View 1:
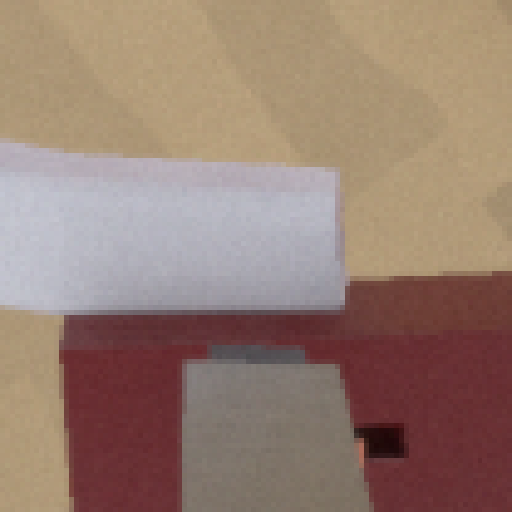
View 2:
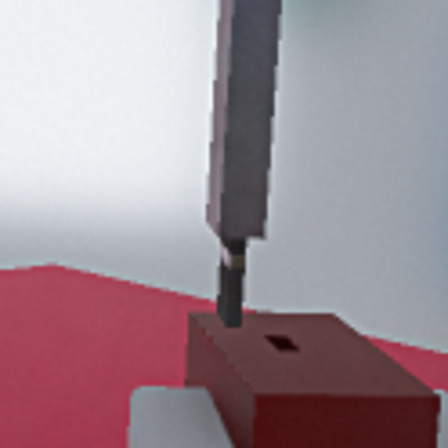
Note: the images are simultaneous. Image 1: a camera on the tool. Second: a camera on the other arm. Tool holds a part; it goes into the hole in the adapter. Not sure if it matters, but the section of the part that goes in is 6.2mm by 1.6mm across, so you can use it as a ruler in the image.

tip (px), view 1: (256, 356)
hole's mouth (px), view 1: (354, 444)
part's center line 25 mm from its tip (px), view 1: (269, 484)
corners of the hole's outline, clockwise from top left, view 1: (303, 430), (404, 426), (406, 458), (305, 462)
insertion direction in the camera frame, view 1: [0.11, -0.07, 0.99]
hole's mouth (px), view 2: (283, 343)
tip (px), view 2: (228, 319)
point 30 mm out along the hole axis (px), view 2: (302, 62)
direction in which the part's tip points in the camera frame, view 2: [-0.02, 0.97, 0.24]
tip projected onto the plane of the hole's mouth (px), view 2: (226, 357)
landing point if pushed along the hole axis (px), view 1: (253, 340)
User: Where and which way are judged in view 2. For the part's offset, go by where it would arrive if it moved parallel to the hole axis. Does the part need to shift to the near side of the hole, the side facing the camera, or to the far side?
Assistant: far
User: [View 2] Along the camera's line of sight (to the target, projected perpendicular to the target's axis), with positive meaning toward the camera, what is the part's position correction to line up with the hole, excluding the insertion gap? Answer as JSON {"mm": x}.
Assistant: {"mm": -8}
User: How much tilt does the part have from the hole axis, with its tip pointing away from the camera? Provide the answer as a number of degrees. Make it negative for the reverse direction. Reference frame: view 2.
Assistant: 1
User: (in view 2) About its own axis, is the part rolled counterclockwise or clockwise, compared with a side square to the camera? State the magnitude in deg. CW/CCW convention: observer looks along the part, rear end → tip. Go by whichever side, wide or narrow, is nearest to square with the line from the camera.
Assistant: Unclear from this view: somewhere between 4° clockwise and 25° counterclockwise. A closer look or another angle would help.
